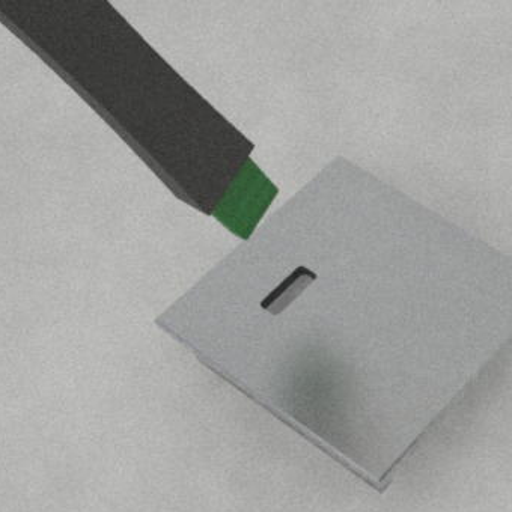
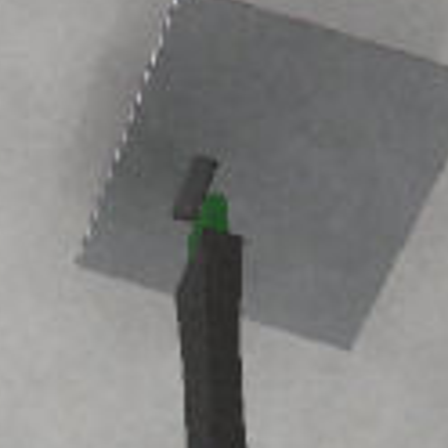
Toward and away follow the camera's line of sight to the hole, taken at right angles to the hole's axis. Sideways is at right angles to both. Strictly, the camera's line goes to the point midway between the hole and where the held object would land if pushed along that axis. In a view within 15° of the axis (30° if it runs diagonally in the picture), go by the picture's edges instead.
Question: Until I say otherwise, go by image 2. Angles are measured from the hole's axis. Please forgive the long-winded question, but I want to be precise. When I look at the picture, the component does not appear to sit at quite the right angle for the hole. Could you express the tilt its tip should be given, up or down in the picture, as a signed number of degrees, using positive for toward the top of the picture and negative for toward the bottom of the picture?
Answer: -18.0°
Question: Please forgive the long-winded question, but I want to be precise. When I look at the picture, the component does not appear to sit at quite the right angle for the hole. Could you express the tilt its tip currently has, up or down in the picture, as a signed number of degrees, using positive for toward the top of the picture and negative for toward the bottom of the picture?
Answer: +18.0°
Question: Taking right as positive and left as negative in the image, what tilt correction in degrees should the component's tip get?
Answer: -2.2°
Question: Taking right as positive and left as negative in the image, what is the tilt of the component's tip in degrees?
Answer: 2.2°
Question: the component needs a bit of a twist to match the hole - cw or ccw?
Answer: cw
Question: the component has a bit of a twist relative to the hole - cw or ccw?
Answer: ccw
